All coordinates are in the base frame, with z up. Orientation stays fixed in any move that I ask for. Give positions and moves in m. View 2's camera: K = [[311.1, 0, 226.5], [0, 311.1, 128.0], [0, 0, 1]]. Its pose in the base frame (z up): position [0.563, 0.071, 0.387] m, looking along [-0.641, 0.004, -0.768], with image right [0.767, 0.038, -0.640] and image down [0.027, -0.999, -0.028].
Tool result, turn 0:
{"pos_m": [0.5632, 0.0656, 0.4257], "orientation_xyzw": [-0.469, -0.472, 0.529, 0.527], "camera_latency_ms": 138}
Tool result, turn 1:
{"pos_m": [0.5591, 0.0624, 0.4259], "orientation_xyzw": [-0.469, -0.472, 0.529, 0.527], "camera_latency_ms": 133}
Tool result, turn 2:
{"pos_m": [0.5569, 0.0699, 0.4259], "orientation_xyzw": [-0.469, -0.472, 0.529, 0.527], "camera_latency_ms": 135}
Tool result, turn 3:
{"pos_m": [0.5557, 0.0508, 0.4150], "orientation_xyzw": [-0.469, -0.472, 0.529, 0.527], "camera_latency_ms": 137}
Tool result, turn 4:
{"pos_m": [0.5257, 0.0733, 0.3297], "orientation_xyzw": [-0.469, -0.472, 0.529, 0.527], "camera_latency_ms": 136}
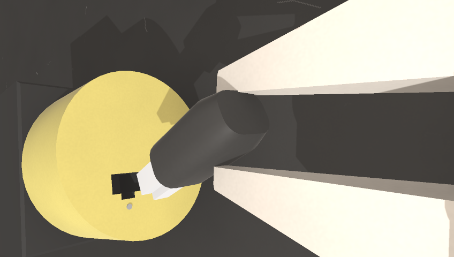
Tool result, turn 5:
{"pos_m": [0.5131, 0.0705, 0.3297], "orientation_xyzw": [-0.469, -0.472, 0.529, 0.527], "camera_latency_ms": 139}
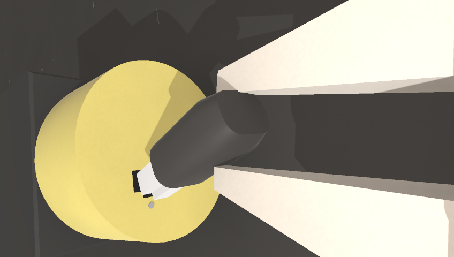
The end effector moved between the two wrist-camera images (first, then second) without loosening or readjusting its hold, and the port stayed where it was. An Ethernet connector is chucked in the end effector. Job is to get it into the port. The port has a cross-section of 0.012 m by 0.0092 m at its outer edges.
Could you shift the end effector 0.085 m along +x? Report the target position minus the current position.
[0.0850, 0.0000, 0.0000]
